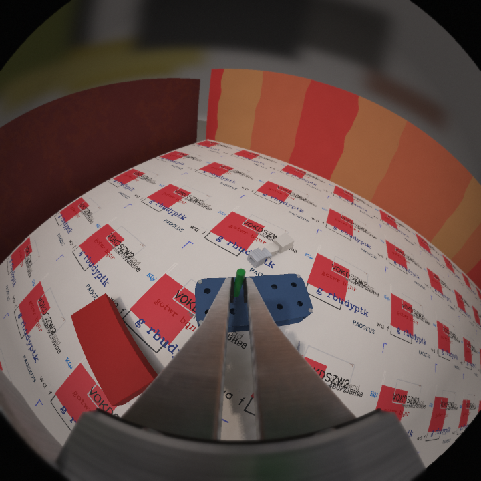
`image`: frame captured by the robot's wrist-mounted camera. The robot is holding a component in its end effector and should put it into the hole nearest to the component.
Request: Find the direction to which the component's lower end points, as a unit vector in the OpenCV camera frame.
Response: [-0.13, 0.69, 0.72]

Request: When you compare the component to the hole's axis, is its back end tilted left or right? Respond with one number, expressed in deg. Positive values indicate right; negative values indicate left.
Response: 0

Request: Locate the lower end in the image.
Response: x=233, y=304

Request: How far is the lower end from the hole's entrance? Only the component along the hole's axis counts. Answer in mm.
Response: Can't tell exactly from this far: roughly 1 to 21 mm. A closer look would settle it.

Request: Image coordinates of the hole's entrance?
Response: x=233, y=311

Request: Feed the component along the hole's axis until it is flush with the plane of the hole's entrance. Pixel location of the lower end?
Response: x=232, y=306

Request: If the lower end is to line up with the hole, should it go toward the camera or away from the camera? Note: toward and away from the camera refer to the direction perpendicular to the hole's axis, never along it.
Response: Toward

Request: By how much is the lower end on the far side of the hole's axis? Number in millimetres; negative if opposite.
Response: 5

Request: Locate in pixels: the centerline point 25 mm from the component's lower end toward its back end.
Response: x=236, y=293
